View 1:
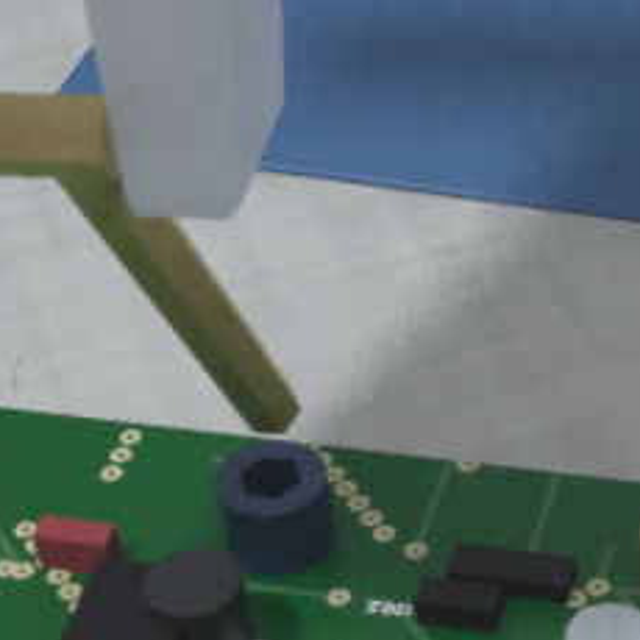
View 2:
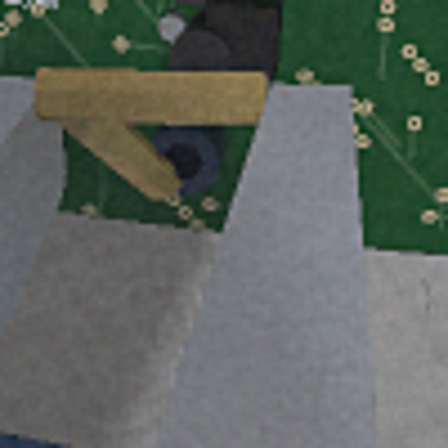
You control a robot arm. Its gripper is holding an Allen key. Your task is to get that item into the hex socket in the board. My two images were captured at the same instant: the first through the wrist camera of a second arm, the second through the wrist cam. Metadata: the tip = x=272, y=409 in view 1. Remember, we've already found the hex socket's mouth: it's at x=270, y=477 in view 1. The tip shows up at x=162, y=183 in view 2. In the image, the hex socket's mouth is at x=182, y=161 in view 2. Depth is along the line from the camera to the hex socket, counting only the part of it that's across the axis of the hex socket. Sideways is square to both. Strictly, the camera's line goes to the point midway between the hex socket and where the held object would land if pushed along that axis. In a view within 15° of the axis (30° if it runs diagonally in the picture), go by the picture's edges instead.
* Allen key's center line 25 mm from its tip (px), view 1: x=184, y=289
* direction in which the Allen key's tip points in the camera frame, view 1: [0.09, 0.19, 0.98]
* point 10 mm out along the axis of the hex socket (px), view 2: x=169, y=193
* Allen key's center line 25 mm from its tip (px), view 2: x=120, y=144
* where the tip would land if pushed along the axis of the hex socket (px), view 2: x=172, y=160
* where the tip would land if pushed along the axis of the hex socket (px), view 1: x=285, y=478
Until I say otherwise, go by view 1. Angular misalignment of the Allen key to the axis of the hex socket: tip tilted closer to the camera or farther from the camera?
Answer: farther
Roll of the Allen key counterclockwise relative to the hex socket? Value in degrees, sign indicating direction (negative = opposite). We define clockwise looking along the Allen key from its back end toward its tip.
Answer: 6
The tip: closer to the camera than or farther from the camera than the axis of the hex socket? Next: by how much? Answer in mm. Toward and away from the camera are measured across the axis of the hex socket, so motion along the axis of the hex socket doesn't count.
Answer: 0.4 mm closer
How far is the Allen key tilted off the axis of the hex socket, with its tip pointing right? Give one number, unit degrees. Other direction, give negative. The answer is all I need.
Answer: 10
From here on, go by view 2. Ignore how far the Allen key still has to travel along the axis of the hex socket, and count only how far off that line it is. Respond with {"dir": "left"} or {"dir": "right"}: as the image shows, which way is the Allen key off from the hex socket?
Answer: {"dir": "left"}
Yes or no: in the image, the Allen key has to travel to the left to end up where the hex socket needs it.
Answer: No
